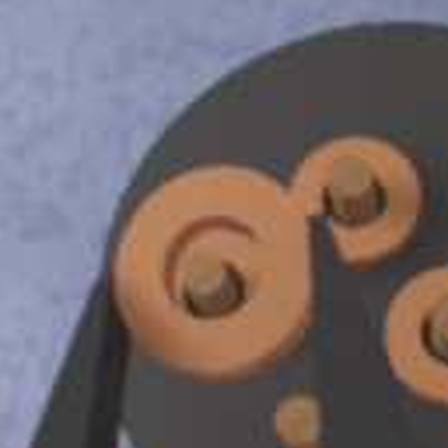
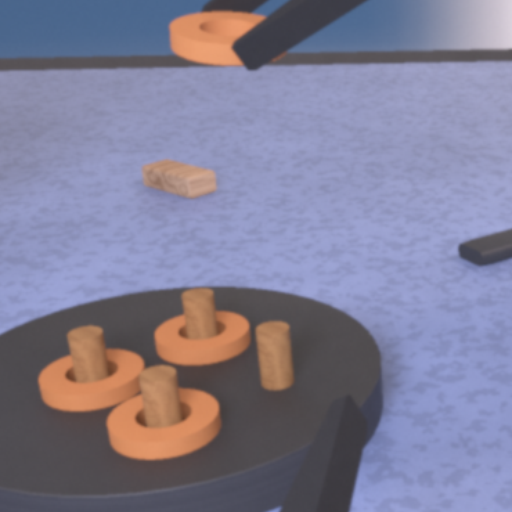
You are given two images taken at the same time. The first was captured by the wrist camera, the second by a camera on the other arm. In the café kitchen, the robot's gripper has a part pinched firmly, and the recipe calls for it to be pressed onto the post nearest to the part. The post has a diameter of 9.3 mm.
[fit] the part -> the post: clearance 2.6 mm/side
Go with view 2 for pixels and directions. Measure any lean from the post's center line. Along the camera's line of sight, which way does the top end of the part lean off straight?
Toward the camera
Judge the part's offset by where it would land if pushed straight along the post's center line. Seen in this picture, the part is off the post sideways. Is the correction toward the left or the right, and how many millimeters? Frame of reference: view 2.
Toward the right, 3.6 mm
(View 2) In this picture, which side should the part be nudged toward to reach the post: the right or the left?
It should be nudged toward the right.
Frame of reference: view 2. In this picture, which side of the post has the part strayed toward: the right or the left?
It has strayed toward the left.
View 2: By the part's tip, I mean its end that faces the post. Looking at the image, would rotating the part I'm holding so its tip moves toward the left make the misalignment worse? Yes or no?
Yes
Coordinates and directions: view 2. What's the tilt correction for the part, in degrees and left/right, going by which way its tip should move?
4° right
